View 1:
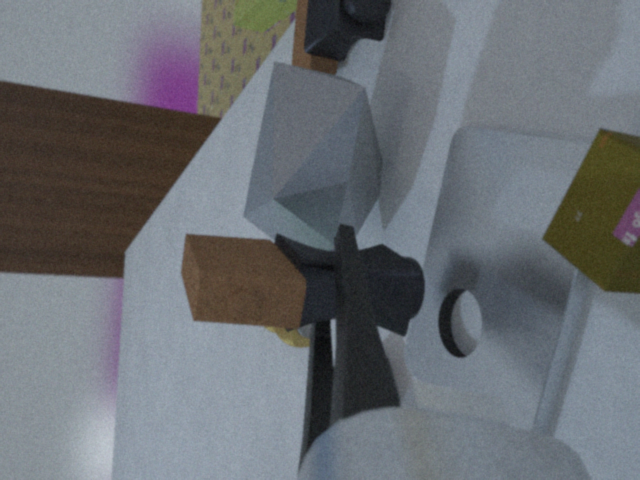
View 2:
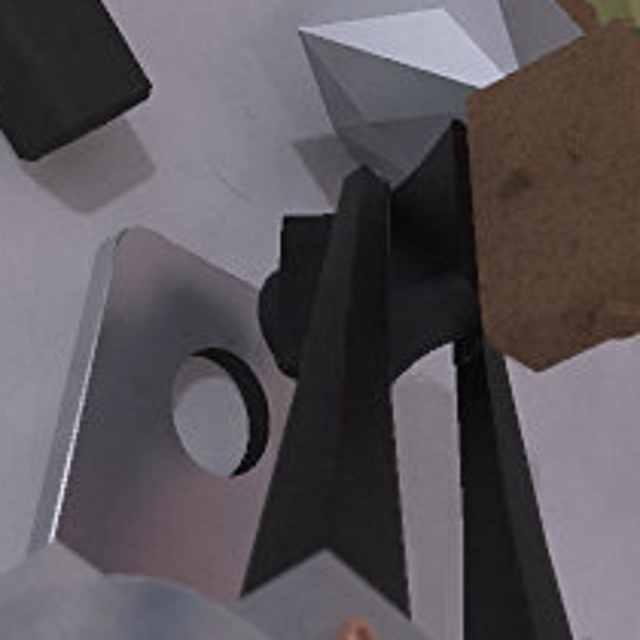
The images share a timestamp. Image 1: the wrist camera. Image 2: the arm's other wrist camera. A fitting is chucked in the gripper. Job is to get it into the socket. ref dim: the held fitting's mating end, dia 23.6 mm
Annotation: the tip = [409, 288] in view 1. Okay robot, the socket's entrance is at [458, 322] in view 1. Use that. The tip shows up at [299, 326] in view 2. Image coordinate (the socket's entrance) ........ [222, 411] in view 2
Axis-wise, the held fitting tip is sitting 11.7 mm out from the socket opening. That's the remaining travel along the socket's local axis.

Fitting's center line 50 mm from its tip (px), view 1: [278, 279]
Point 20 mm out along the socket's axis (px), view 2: [299, 385]
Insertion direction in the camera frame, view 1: [0.91, 0.08, 0.41]
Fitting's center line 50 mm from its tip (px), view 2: [508, 222]
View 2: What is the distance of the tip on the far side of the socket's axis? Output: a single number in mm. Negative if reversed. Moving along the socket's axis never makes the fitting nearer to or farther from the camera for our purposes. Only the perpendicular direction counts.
14.8
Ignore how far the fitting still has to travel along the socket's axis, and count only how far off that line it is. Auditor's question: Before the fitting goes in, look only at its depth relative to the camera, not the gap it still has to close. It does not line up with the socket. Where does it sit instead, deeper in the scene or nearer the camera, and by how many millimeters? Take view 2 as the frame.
Deeper in the scene, 14.8 mm
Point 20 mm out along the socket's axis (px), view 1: [410, 321]
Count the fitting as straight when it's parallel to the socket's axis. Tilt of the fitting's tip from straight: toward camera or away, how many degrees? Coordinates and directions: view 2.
Toward, 2°
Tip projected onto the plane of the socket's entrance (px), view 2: [257, 342]
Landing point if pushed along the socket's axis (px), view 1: [436, 290]
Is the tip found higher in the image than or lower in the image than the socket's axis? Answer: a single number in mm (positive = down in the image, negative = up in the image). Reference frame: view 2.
-10.0
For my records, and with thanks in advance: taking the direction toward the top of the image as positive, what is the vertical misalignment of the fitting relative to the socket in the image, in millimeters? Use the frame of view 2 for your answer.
+10.0 mm
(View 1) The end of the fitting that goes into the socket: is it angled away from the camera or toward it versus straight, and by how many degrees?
Toward the camera, 5°
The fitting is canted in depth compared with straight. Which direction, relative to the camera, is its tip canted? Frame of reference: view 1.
Toward the camera
